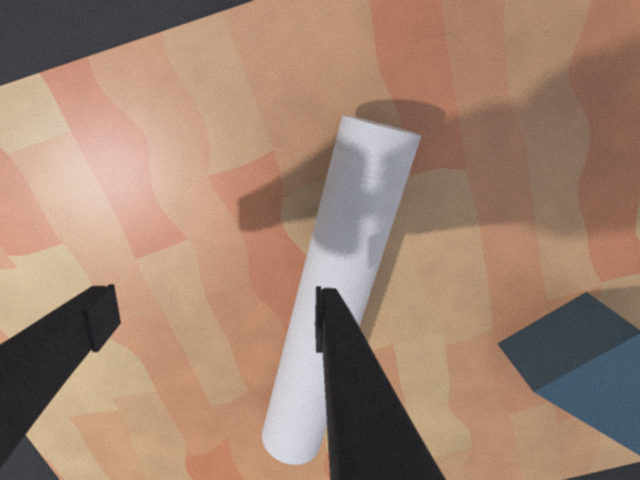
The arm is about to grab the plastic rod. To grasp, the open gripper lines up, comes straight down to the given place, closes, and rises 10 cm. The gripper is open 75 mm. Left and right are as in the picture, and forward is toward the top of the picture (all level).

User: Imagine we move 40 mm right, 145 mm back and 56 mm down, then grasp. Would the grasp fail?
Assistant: Yes

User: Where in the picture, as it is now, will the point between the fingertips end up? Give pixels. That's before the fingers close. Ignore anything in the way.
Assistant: (318, 453)

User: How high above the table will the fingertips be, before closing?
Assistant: 17 mm

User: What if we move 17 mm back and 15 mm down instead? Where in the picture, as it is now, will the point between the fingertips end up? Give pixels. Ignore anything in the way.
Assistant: (228, 320)

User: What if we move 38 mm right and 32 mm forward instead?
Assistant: (316, 224)
